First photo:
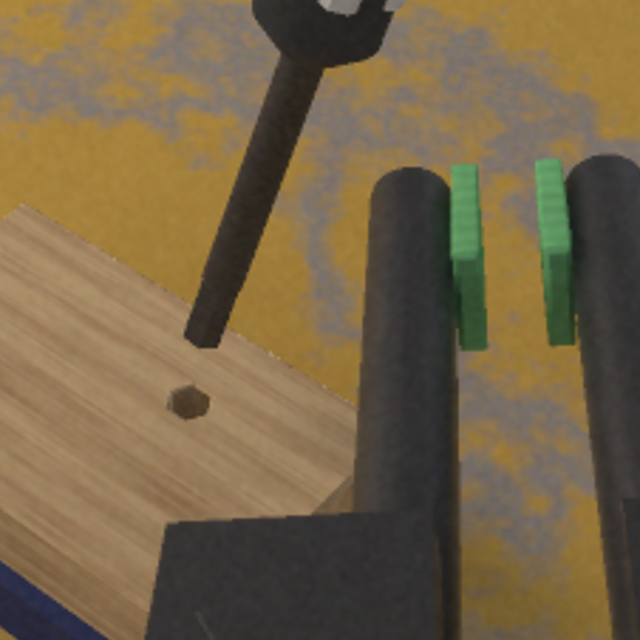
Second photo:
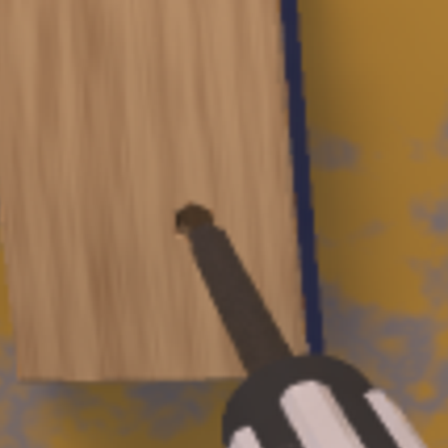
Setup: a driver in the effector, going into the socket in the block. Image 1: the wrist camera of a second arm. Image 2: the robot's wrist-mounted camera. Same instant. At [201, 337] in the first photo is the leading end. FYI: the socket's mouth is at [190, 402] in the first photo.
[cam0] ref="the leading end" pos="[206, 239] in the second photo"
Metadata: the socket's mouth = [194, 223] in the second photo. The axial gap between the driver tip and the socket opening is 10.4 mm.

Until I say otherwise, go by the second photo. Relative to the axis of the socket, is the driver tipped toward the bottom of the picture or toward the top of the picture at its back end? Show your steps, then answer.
Leading end at [206, 239]
50 mm back along its center line: [299, 420]
If it were straight, that would be at [172, 361]
The difference has a component of 63.7 px toward the bottom of the picture
At about 9.27 px/mm, that's 63.7 / 9.27 = 6.9 mm
Its back end leans asin(6.9 / 50) = 8° that way, so its leading end points toward the top of the picture
Answer: Down
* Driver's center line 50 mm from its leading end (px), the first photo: [316, 24]
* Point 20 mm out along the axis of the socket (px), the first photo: [188, 295]
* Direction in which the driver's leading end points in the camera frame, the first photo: [-0.31, 0.77, 0.56]
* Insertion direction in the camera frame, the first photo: [-0.05, 0.75, 0.66]
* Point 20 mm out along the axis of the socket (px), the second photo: [182, 258]
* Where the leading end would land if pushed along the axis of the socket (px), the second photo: [211, 222]
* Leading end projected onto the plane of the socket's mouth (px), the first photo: [201, 391]
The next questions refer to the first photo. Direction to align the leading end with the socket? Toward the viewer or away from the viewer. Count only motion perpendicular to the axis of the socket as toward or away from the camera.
Toward
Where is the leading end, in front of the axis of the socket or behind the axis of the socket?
Behind
